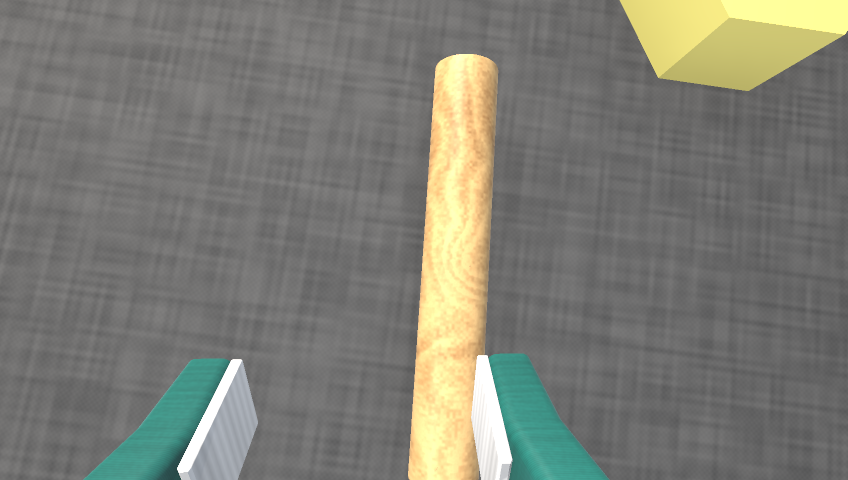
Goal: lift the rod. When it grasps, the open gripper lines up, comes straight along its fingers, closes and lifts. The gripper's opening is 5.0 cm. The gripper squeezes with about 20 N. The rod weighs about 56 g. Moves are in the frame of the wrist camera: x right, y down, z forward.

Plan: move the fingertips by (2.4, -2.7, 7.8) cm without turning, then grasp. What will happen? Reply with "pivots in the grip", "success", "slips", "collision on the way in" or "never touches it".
success
